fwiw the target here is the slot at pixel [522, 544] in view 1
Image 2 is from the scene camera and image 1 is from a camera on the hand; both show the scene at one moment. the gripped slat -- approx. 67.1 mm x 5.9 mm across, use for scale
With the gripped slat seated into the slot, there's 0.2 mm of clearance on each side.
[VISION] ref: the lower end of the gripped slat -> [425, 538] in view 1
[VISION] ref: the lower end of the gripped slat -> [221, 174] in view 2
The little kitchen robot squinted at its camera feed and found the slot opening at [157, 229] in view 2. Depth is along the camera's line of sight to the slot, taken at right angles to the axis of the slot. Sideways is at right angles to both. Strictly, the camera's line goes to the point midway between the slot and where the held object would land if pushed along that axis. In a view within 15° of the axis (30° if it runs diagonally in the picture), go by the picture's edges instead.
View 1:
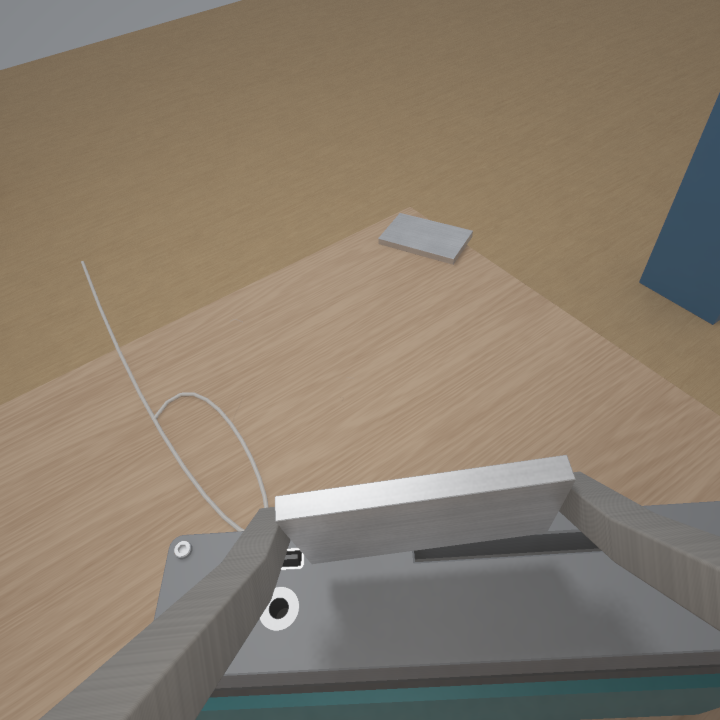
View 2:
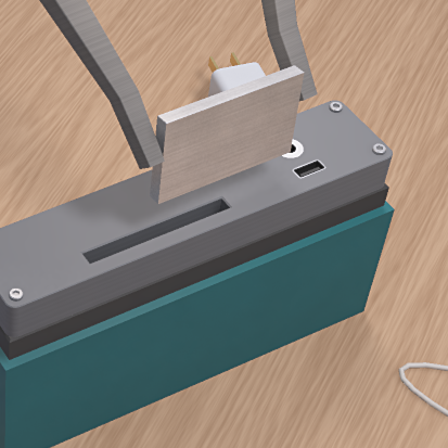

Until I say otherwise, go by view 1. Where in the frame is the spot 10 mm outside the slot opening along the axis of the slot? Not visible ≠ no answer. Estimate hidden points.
[528, 531]
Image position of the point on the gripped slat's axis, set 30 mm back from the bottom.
[422, 503]
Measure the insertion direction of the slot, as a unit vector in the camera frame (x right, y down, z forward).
[0.09, 0.65, 0.75]
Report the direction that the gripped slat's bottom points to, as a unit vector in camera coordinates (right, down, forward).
[0.14, 0.57, 0.81]
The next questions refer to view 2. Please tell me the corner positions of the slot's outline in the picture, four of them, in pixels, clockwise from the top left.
[82, 252], [221, 197], [230, 206], [90, 262]
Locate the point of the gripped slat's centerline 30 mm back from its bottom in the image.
[229, 114]
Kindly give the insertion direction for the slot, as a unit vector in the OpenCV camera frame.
[0.04, 0.65, 0.76]
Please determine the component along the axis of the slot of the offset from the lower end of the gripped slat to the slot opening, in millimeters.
15.7 mm
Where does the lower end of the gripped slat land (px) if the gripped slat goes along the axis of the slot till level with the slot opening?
[216, 201]
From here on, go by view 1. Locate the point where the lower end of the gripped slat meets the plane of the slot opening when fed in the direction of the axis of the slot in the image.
[425, 558]
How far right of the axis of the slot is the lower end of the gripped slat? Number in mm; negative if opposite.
-27.4
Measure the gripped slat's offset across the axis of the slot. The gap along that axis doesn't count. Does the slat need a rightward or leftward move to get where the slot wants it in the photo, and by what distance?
Rightward, 27.4 mm
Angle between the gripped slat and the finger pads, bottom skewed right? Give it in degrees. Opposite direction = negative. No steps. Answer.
4
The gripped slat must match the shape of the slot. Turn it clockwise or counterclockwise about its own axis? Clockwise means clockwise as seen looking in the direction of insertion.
clockwise
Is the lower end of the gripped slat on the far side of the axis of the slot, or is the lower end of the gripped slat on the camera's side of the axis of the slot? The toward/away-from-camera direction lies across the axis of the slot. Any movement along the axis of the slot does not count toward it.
camera's side
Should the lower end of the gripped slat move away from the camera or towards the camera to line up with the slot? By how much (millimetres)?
away, 13.7 mm
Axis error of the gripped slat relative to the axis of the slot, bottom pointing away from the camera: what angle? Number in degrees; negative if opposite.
7
